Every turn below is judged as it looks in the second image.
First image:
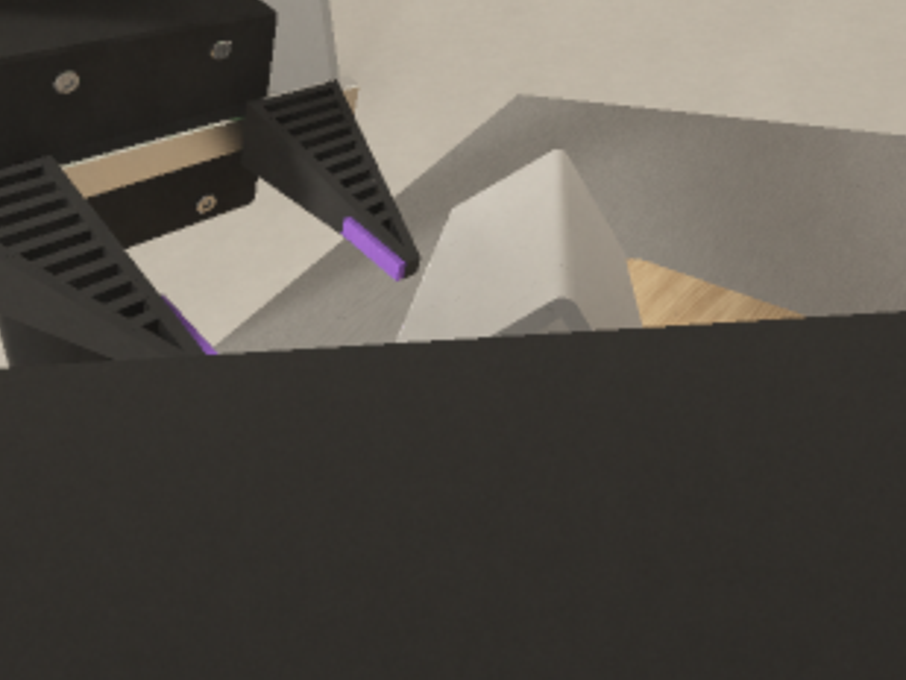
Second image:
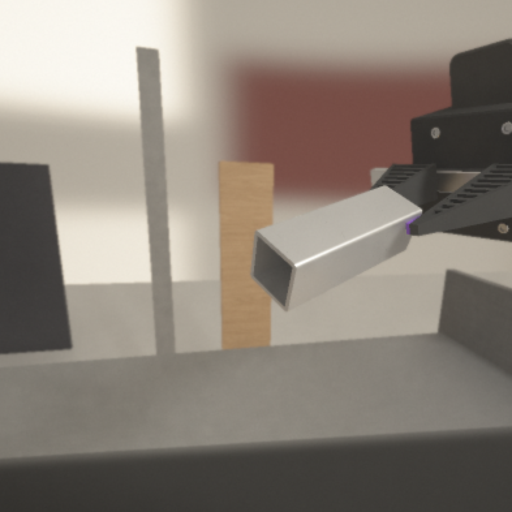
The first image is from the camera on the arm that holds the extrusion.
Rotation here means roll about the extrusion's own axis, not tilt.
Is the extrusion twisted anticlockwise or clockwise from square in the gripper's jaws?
clockwise
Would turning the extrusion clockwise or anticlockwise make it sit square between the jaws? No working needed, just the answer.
anticlockwise
